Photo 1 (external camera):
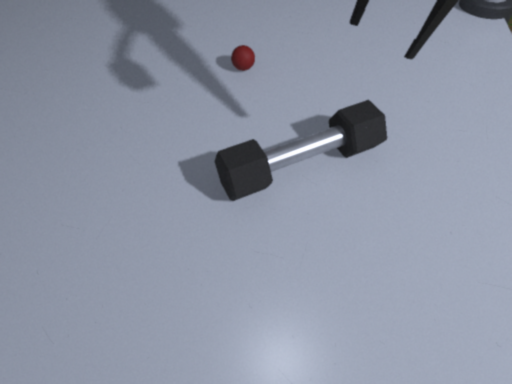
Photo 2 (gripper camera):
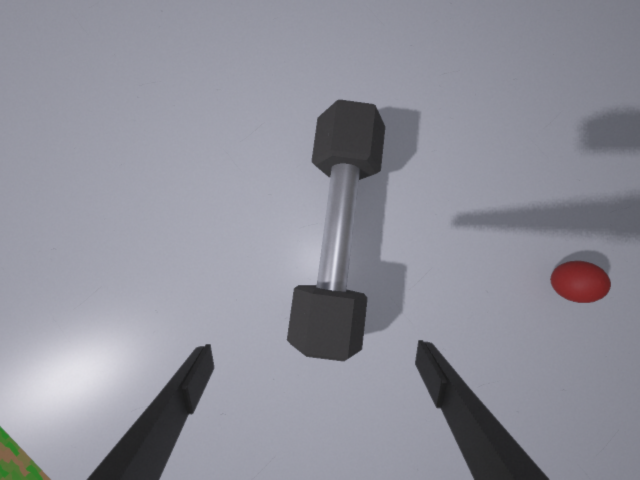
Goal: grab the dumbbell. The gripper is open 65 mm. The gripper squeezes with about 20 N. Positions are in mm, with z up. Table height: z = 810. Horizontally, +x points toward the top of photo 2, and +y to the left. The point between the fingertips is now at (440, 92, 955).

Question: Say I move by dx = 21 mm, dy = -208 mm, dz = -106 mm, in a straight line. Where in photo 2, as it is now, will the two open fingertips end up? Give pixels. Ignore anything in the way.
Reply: (545, 277) and (628, 276)

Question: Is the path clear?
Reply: Yes
